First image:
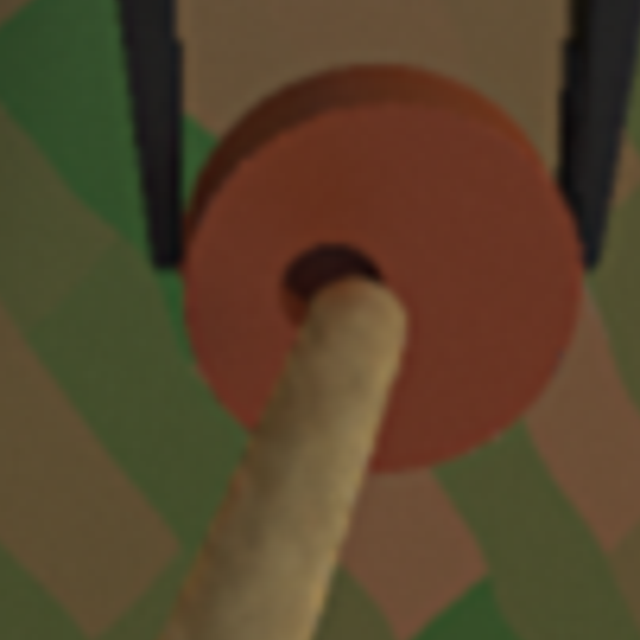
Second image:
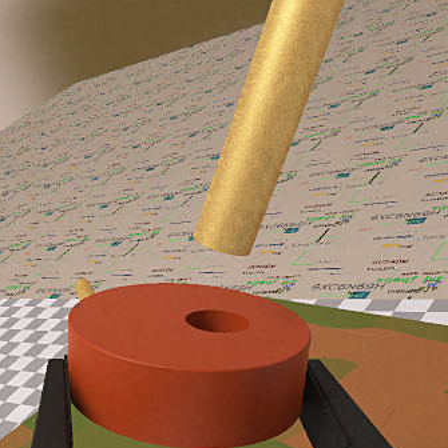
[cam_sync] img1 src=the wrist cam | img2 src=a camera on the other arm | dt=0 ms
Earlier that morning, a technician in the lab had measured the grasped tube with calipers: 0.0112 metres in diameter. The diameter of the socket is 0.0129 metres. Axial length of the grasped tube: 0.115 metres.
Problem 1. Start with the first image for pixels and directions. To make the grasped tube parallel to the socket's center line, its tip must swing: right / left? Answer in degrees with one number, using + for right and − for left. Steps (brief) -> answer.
Tip at [356, 326]
50 mm back along its center line: [283, 516]
If it were straight, that would be at [406, 558]
The difference has a component of 111.6 px left
At about 11.07 px/mm, that's 111.6 / 11.07 = 10.1 mm
Its back end leans asin(10.1 / 50) = 12° that way, so its tip points right
Answer: -12

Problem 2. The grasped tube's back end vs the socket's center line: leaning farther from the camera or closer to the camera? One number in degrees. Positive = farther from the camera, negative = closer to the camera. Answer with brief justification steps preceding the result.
Tip at [356, 326]
50 mm back along its center line: [283, 516]
If it were straight, that would be at [406, 558]
The difference has a component of 57.3 px closer to the camera
At about 9.71 px/mm, that's 57.3 / 9.71 = 5.9 mm
Its back end leans asin(5.9 / 50) = 7° that way, so its tip points farther from the camera
Answer: -7

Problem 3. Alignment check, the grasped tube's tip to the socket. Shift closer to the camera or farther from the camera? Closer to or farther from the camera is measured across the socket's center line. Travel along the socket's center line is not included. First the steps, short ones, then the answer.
The first image: tip at [356, 326], socket at [331, 292]
The second image: tip at [221, 244], socket at [217, 321]
Let g be the gap along the axis, d the offset away from the first image's camera, and s the offset to the right in the first image
s ≈ 2.1 mm
In the first image it looks 4.3 mm out along the axis: 0.41 g + 0.91 d - 0.01 s = 4.3
In the second image it looks 14.9 mm out along the axis: 0.93 g + 0.32 d - 0.16 s = 14.9
Solving: g = 17.5 mm, d = -3.1 mm
Answer: Farther

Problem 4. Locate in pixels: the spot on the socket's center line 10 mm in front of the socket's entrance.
[338, 326]

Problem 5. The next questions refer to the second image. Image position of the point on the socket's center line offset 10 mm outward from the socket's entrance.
[221, 274]

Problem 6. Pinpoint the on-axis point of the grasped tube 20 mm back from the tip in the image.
[257, 143]

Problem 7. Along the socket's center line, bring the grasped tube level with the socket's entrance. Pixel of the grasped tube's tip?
[214, 327]

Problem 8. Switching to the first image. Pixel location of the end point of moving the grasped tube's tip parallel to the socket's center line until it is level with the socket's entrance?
[343, 266]

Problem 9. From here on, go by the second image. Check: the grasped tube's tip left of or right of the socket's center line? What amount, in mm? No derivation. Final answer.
0.5 mm left

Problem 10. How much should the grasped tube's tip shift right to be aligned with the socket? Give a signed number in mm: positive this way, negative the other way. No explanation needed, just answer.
0.5

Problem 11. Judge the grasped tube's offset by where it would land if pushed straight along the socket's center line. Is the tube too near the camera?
Yes

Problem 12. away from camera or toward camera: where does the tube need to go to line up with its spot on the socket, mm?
away from camera, 3.6 mm
